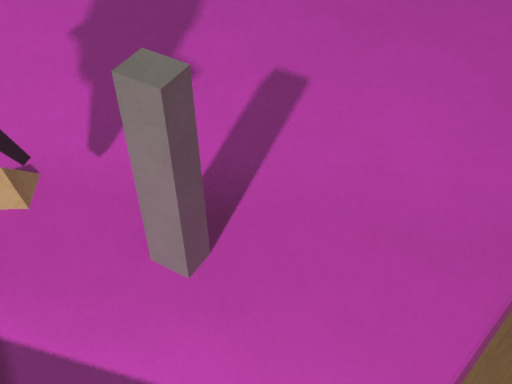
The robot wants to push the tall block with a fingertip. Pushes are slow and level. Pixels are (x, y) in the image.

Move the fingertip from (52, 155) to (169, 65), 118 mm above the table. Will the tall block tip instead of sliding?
Yes
